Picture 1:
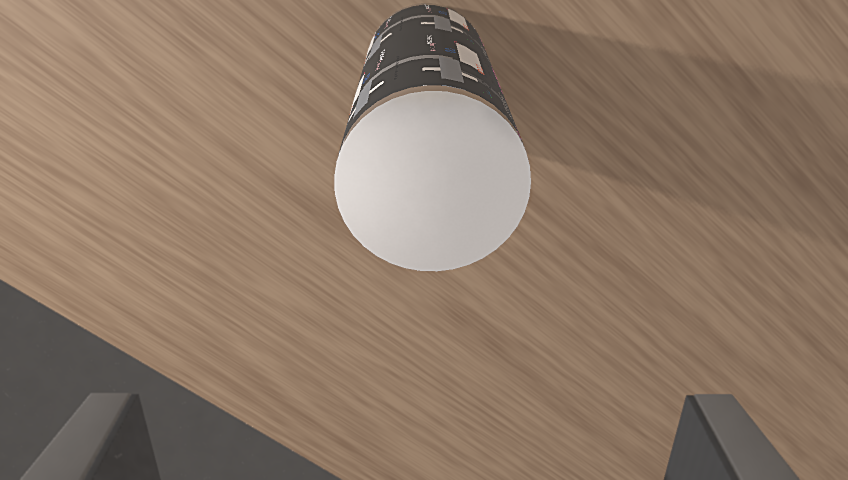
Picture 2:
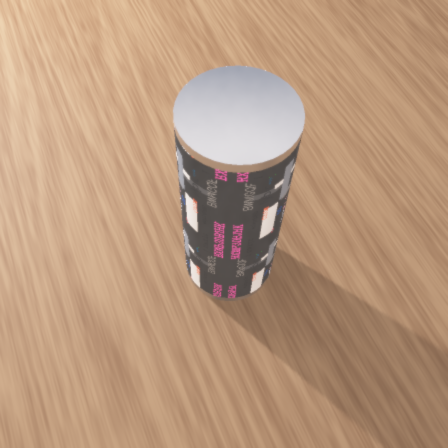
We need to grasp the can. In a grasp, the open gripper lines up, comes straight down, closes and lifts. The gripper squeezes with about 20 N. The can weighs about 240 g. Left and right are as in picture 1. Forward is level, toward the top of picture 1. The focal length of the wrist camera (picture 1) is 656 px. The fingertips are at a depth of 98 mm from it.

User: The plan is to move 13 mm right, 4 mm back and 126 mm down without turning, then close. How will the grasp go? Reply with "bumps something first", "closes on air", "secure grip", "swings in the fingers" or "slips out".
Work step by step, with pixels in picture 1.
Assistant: Open fingertips: (336, 160) and (576, 161)
Their height above the table: 100 mm
Way in: clear.
The fingers overlap it by 34 mm from their tips.
Width at the pads: 54 mm
Once gripped, the pads press on it about 5° from head-on.
Weight: about 240 g
Center of mass: (428, 110), 6 mm horizontally from the middle of where it's gripped
The pads can hold that.
Answer: secure grip
